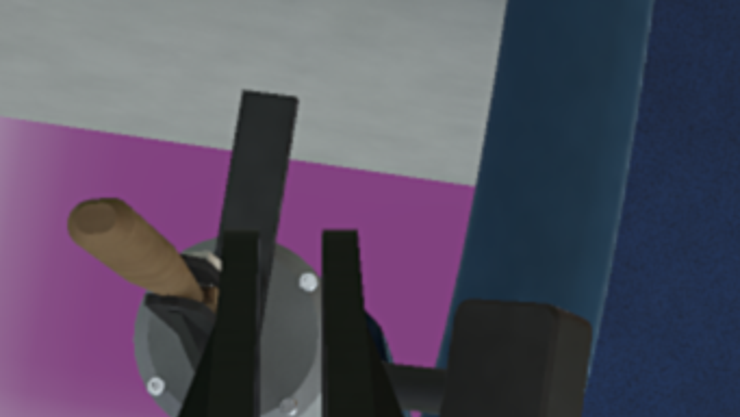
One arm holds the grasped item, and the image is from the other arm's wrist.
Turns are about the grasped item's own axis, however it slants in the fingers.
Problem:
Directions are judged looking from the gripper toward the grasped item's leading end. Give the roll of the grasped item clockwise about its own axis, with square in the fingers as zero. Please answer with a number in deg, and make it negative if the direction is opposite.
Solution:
13.5

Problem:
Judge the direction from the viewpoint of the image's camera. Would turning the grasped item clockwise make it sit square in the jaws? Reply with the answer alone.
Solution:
Yes
